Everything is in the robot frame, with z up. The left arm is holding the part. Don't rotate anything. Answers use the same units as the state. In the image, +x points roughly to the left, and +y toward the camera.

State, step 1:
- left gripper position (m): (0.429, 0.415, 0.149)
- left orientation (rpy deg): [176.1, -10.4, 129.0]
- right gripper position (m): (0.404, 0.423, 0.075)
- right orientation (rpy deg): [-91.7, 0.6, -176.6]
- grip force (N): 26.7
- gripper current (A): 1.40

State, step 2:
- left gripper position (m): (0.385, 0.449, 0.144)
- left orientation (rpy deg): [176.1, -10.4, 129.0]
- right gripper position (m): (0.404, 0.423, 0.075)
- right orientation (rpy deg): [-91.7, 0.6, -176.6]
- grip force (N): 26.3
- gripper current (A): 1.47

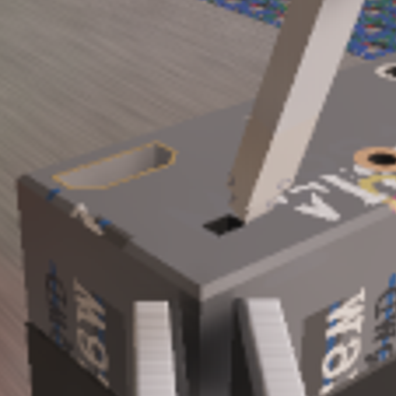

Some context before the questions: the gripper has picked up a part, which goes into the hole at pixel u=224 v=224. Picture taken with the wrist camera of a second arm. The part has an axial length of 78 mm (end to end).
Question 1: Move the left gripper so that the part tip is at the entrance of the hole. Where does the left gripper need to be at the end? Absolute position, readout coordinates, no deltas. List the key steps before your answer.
Now at (0.385, 0.449, 0.144)
Move by (0.003, -0.016, -0.012)
x: 0.385 + 0.003 = 0.388
y: 0.449 - 0.016 = 0.433
z: 0.144 - 0.012 = 0.132
Final answer: (0.388, 0.433, 0.132)
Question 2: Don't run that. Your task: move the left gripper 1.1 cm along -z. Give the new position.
(0.385, 0.449, 0.133)
